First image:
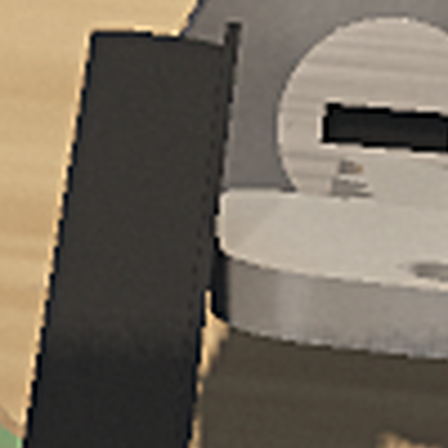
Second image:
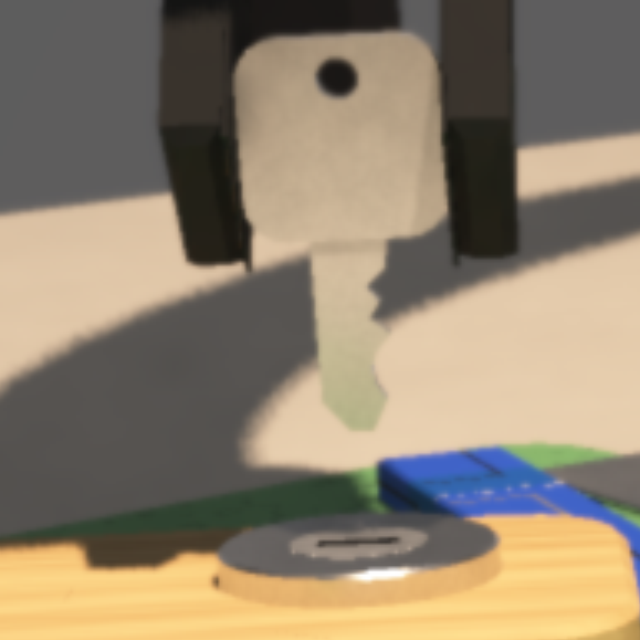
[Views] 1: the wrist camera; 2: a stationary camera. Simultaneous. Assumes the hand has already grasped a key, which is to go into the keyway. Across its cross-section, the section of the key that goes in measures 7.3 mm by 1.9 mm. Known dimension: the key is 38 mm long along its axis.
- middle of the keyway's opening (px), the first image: (389, 128)
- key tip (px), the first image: (381, 171)
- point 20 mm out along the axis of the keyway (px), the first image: (411, 192)
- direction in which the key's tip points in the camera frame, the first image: [-0.02, -0.10, 0.99]
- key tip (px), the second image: (363, 429)
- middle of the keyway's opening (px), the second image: (358, 542)
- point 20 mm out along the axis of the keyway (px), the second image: (347, 338)
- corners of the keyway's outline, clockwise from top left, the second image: (317, 541), (400, 537), (400, 543), (317, 547)
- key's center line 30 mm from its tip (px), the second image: (340, 119)
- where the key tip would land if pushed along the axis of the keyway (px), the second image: (369, 540)
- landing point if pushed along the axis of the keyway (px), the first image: (371, 137)
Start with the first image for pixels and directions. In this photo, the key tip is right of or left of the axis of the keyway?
left
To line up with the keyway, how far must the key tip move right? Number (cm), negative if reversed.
0.11
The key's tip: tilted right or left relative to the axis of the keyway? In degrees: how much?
left, 1 deg
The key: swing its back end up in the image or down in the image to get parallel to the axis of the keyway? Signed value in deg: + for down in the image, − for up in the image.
1
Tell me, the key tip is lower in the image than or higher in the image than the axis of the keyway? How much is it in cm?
lower, 0.05 cm
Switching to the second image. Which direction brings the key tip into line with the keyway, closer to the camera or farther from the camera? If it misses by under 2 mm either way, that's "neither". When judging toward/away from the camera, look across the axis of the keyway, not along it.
neither
